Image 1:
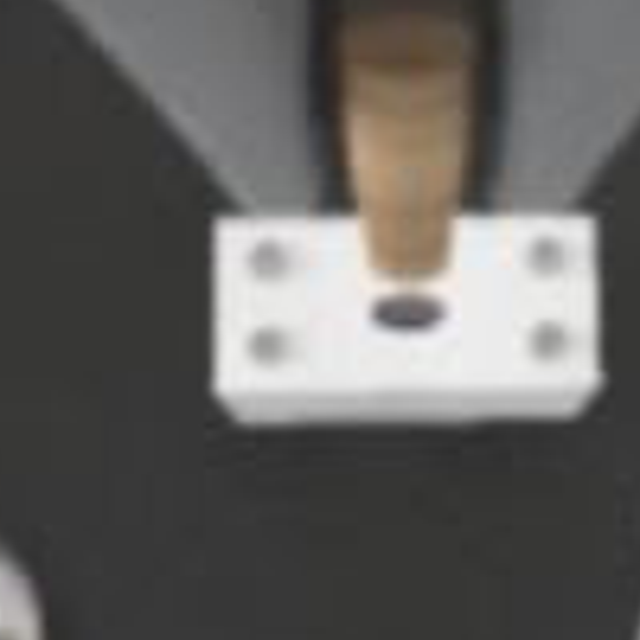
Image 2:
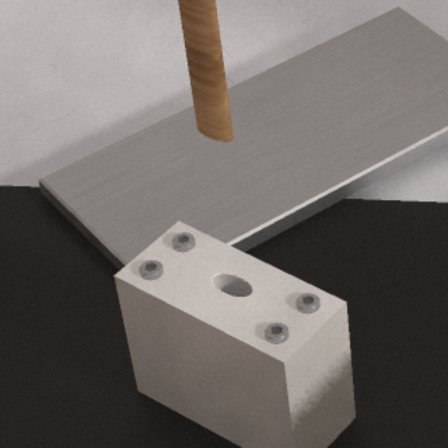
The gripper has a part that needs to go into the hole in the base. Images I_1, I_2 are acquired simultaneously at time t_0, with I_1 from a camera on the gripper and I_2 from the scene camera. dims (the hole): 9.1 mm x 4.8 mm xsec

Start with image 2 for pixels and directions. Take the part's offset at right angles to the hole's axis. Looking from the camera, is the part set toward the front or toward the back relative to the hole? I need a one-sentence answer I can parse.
It is set toward the back.
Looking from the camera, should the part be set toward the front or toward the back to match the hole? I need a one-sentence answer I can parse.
It should be set toward the front.
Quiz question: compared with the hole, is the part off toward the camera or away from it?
Away from it
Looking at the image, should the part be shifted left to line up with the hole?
Yes
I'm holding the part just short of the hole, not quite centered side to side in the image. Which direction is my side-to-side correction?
Leftward.
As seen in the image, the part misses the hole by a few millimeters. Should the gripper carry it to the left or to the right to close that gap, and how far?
To the left, 1 mm
